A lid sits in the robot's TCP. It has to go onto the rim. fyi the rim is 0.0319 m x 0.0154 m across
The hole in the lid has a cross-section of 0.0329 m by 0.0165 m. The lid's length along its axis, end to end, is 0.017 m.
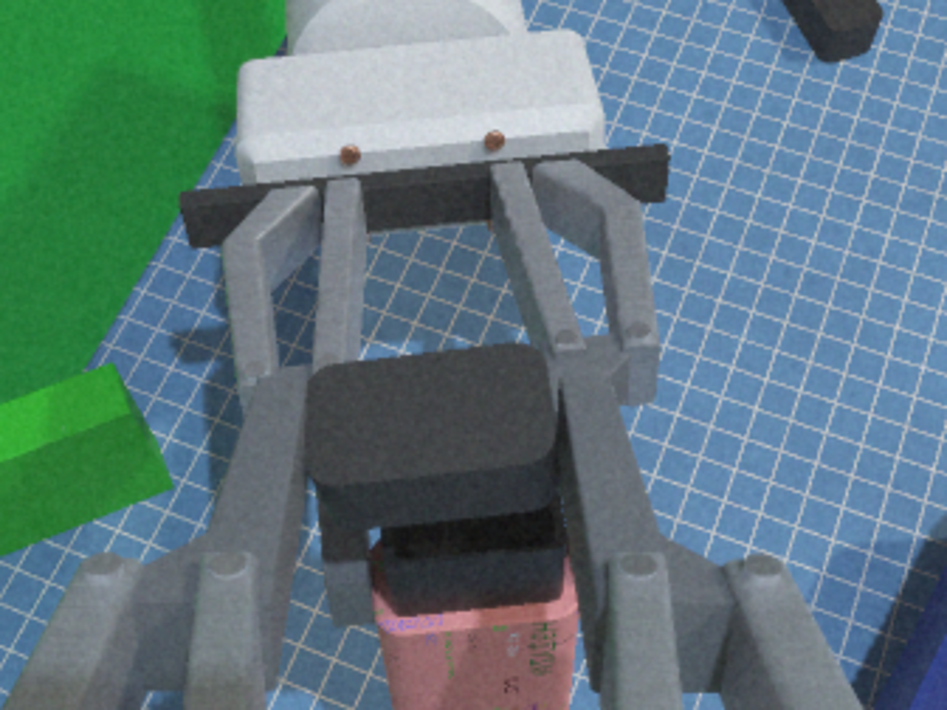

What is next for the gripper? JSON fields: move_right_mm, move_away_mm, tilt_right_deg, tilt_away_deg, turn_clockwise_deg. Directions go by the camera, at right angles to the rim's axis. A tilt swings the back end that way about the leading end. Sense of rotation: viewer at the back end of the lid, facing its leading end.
{"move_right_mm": 4.6, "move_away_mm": -0.2, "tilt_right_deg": 5, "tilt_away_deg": 6, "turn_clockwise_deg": -2}
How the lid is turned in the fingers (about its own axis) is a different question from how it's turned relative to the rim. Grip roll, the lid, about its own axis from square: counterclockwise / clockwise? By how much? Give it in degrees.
counterclockwise, 3.9 degrees
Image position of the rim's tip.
[471, 518]
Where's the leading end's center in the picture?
[440, 462]
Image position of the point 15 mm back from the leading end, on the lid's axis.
[428, 417]
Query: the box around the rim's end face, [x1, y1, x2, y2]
[377, 471, 569, 567]
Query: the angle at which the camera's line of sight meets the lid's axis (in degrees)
27.6 degrees
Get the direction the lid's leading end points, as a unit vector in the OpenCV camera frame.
[0.12, 0.48, 0.87]
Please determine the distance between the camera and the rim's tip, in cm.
22.1 cm
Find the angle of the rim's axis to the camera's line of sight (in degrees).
30.1 degrees
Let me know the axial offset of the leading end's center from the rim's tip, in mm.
18 mm
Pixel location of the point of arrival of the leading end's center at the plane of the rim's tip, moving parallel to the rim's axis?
[444, 518]
